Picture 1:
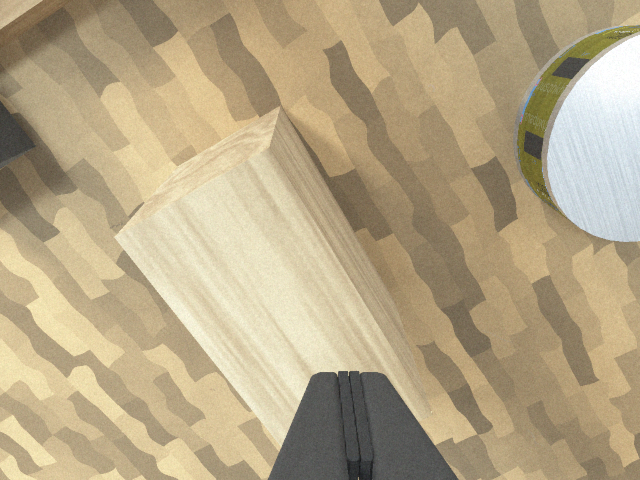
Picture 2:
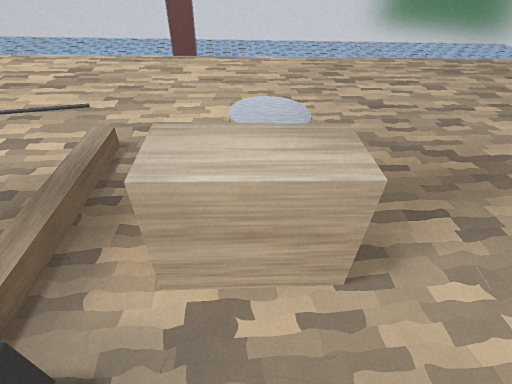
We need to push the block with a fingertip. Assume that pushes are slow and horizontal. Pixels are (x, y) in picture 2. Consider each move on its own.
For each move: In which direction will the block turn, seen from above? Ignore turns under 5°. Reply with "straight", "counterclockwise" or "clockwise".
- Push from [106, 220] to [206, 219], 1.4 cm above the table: clockwise
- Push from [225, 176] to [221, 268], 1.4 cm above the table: counterclockwise
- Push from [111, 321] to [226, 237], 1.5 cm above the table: clockwise
